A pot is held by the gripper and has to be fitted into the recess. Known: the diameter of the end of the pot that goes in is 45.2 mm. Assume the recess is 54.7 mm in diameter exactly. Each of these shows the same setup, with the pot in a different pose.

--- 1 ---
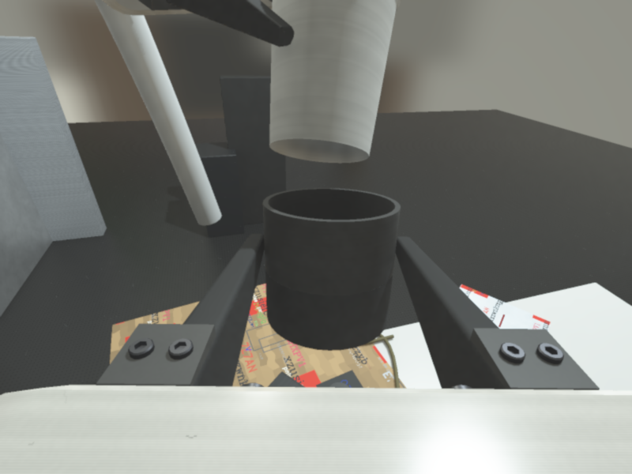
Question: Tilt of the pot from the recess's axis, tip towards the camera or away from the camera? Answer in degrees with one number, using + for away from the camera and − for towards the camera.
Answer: -18

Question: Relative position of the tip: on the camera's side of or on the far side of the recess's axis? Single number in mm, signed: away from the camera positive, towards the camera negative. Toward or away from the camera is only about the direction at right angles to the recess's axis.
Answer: 14

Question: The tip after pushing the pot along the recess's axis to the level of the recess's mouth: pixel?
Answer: (318, 194)

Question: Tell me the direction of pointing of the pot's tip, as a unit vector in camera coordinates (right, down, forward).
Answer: [-0.10, 0.99, 0.04]

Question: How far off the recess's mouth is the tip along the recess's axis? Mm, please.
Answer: 19 mm

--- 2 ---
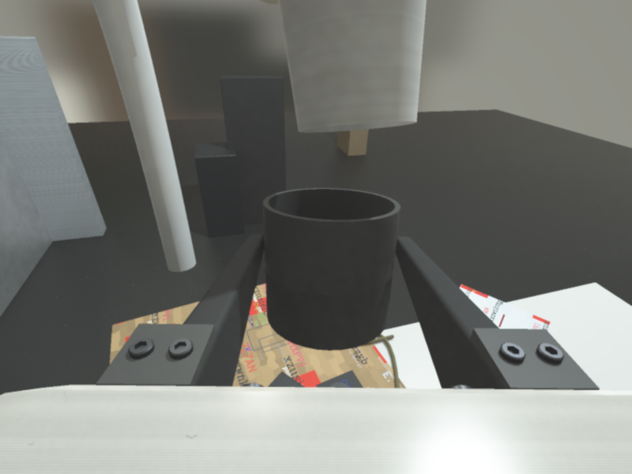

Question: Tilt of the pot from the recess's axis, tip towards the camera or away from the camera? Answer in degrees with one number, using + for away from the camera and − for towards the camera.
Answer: -4

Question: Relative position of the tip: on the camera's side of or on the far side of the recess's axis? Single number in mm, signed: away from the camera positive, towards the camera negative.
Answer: -4

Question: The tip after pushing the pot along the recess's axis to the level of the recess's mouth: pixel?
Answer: (351, 204)

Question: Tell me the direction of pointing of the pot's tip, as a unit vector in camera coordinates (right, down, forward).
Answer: [0.07, 0.96, 0.26]

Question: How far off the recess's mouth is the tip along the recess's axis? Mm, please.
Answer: 31 mm

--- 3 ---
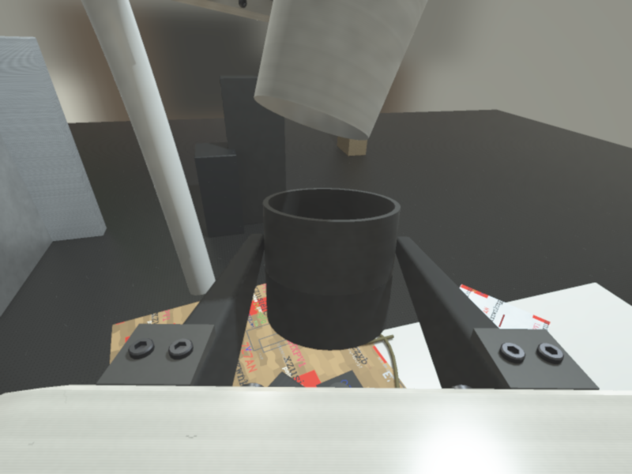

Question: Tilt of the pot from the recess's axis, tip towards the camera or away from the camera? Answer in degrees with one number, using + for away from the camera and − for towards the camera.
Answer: -9

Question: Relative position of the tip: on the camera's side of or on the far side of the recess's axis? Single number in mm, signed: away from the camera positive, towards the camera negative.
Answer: -7

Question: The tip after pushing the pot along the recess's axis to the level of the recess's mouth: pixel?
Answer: (310, 205)

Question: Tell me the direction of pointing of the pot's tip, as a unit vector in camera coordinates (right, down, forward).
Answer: [-0.32, 0.93, 0.18]

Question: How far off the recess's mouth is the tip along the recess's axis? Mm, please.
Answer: 33 mm

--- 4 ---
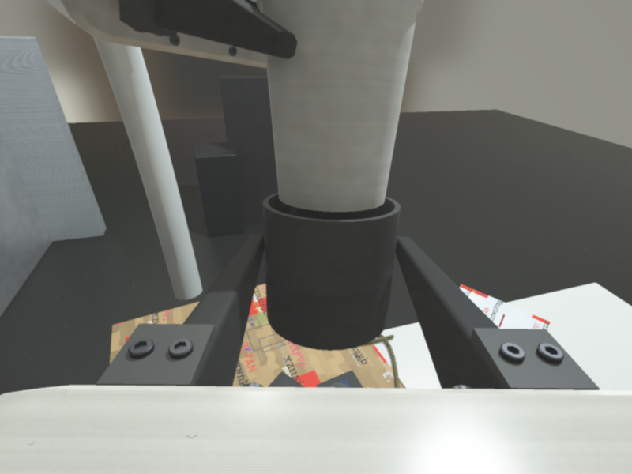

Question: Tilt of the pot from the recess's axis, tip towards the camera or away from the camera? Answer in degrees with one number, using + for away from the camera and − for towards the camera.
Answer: 0

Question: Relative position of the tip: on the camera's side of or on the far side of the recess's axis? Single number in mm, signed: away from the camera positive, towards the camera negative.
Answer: 0

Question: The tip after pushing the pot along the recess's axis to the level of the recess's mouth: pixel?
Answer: (331, 201)

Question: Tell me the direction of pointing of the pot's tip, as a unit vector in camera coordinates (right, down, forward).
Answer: [-0.02, 0.94, 0.34]

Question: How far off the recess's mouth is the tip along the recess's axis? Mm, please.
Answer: 2 mm

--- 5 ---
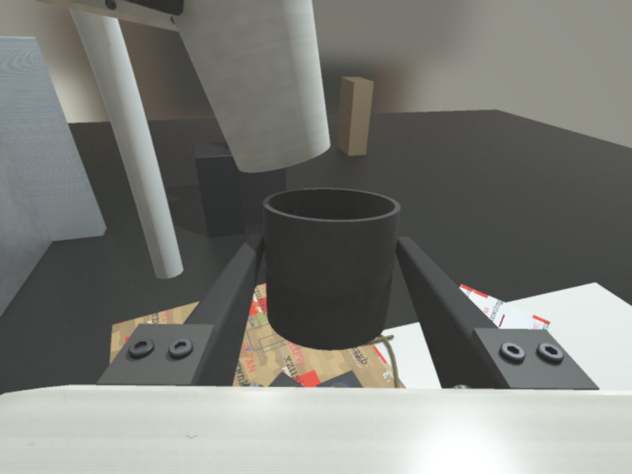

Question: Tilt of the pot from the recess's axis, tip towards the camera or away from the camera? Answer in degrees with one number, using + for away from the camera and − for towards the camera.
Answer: 8

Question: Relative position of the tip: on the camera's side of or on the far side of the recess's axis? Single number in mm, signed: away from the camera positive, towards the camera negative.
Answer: 23

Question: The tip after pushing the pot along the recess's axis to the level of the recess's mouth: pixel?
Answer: (284, 190)

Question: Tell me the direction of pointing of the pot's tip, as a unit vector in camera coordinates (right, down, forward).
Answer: [0.22, 0.86, 0.47]

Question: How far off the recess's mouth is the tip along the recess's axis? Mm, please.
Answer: 17 mm

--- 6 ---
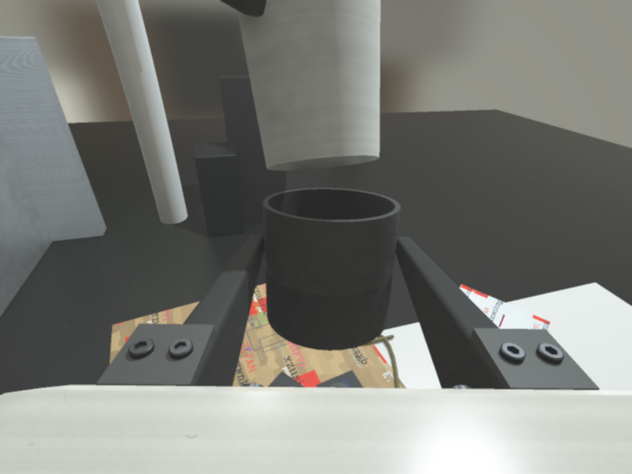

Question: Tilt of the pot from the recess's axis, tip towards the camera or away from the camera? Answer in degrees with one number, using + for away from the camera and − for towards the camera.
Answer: -12

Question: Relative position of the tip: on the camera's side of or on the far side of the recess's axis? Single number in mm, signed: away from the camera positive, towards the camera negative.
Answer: -4

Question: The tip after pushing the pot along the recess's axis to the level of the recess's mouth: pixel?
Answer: (321, 203)

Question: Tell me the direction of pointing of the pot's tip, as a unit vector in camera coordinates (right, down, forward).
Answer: [0.09, 0.99, 0.13]

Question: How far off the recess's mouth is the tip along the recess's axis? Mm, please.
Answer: 17 mm

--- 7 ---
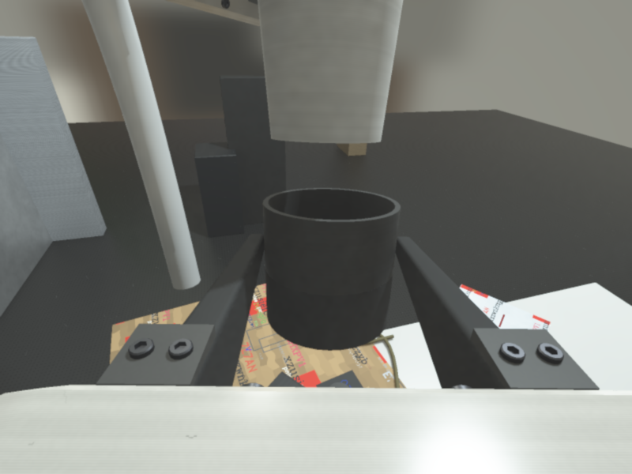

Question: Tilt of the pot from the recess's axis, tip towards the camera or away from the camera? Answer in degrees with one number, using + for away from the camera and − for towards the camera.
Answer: 0

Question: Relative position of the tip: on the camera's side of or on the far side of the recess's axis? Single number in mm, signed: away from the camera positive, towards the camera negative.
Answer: 3

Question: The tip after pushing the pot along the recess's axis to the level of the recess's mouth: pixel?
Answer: (323, 199)

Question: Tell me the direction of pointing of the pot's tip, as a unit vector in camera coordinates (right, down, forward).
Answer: [-0.02, 0.94, 0.34]

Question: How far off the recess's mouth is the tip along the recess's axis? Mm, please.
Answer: 26 mm

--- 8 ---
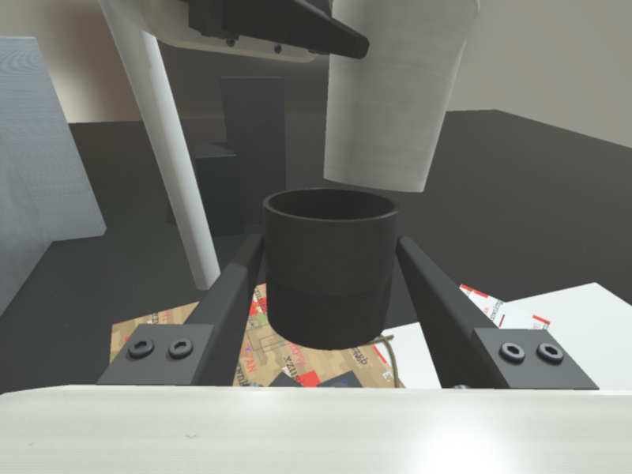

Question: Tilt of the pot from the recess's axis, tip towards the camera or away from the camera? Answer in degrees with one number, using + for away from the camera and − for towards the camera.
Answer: -6

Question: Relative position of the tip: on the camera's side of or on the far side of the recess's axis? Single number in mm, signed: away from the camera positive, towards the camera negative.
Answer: 12

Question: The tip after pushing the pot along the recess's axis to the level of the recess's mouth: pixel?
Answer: (371, 197)

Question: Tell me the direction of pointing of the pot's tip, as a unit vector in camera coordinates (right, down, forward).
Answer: [-0.12, 0.96, 0.25]

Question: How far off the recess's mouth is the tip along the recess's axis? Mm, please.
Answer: 6 mm
